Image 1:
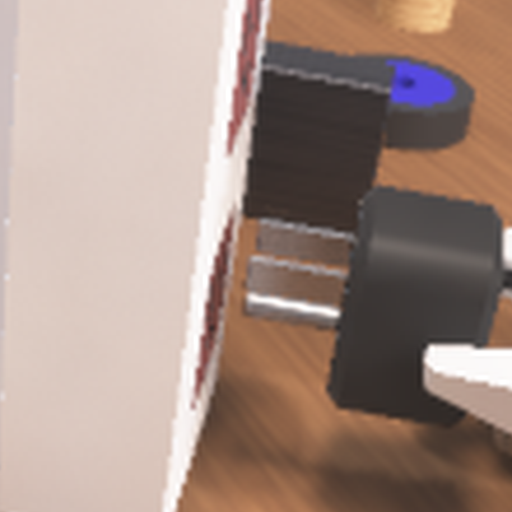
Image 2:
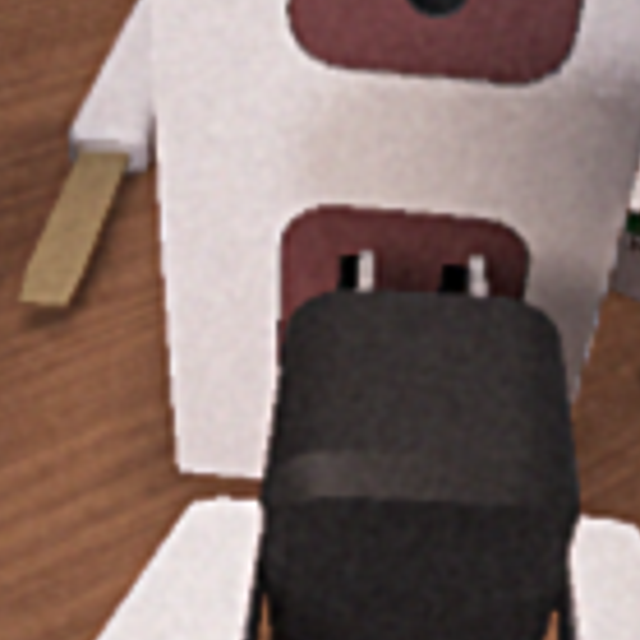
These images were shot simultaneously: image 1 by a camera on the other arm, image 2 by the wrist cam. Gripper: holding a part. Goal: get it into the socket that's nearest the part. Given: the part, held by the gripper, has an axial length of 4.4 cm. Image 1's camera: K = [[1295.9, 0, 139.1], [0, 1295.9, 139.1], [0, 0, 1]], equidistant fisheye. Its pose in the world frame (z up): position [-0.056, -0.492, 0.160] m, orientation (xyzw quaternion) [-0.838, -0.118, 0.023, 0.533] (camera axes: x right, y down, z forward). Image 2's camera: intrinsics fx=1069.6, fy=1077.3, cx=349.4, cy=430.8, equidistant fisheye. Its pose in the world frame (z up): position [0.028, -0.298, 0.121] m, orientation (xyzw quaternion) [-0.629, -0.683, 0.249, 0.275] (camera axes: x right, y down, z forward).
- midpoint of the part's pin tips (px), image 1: (248, 276)
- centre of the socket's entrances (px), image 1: (214, 305)
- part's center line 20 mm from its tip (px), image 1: (356, 296)
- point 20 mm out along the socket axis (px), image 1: (321, 326)
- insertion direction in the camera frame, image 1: [-0.97, -0.17, 0.17]
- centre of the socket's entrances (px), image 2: (398, 317)
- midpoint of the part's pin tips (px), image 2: (418, 307)
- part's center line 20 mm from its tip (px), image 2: (415, 427)
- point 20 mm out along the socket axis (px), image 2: (393, 430)
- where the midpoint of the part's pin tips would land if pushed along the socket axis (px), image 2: (418, 280)
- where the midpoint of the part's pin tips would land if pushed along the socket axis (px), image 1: (220, 271)
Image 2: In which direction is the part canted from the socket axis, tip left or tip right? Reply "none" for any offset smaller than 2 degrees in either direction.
none
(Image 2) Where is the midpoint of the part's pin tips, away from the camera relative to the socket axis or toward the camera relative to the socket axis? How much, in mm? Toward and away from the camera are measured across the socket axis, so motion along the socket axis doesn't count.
6.2 mm toward
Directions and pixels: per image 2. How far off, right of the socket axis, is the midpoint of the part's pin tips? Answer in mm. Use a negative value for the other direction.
2.5
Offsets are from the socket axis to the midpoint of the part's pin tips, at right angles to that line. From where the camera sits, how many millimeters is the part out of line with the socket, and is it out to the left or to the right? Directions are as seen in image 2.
2.5 mm, to the right
